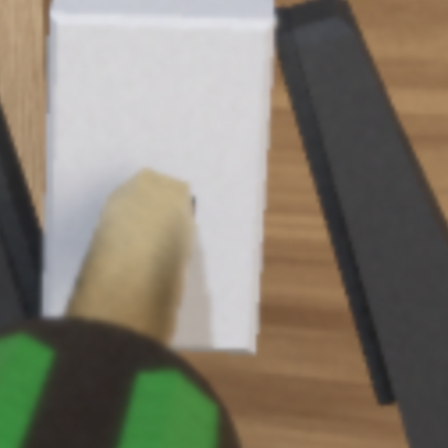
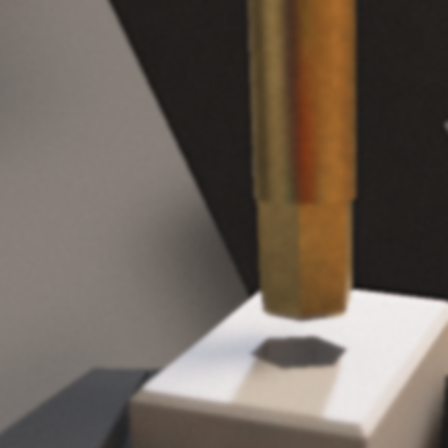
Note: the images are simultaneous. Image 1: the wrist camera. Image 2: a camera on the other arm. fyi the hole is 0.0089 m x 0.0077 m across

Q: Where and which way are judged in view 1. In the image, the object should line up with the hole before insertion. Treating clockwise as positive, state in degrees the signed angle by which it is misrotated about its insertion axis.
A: -12°

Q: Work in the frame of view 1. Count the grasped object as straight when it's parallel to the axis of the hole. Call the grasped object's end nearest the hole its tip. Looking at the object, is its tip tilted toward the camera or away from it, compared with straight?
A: away

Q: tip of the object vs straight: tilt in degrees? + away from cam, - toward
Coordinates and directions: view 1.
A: +4°

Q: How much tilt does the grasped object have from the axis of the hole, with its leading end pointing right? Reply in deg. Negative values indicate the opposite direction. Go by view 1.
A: 3

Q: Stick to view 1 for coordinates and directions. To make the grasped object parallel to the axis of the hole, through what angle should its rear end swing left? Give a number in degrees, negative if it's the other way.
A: -3

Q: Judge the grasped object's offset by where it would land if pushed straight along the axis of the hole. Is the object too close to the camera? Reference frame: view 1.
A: Yes.
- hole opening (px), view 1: [152, 218]
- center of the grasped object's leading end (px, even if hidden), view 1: [152, 210]
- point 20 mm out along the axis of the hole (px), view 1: [146, 297]
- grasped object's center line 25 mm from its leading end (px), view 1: [128, 292]
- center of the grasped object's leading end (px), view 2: [306, 311]
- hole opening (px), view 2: [299, 351]
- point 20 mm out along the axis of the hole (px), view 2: [302, 117]
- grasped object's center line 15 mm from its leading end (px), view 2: [304, 135]
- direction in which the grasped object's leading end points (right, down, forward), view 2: [0.01, 0.93, 0.36]
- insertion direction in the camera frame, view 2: [-0.02, 0.90, 0.43]
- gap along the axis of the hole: 0.31 cm
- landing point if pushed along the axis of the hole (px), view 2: [306, 344]
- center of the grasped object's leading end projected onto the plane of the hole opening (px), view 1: [153, 199]
